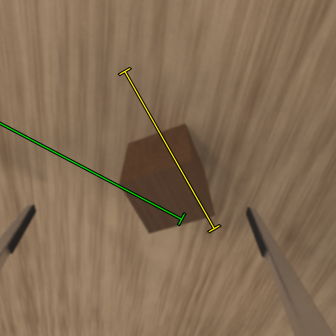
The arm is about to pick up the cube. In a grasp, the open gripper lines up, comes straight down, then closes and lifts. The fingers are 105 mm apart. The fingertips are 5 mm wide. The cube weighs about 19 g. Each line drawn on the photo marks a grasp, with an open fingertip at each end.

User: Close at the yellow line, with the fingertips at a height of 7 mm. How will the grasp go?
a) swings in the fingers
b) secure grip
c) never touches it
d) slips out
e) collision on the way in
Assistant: b
